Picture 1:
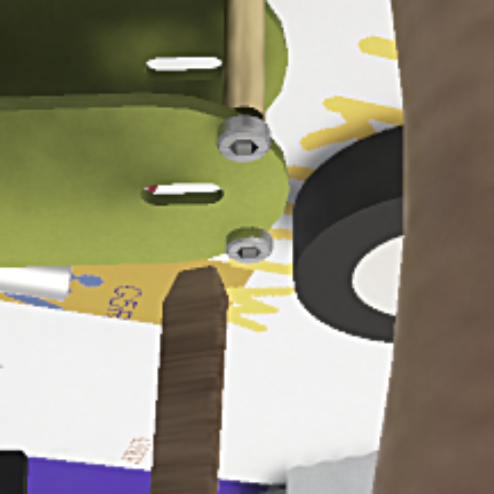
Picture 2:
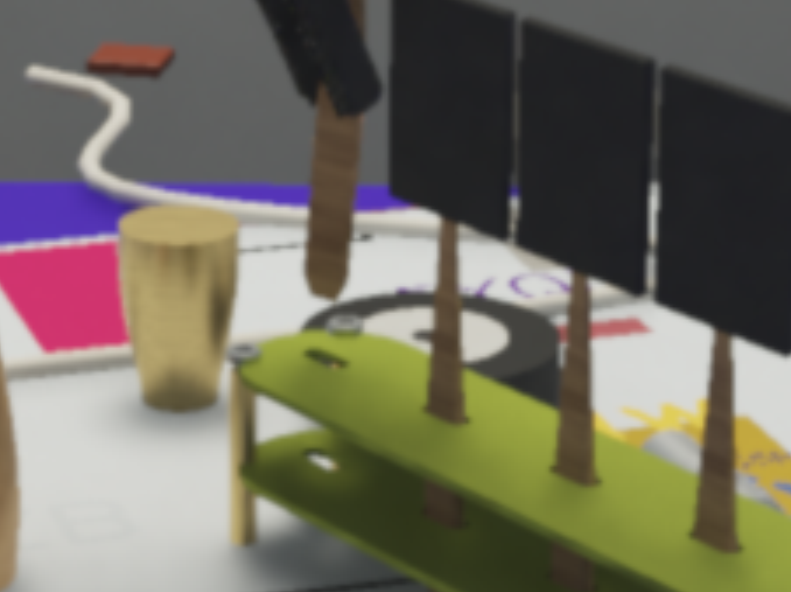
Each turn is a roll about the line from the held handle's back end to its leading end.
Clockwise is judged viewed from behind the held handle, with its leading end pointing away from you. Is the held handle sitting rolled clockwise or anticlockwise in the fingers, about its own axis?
anticlockwise
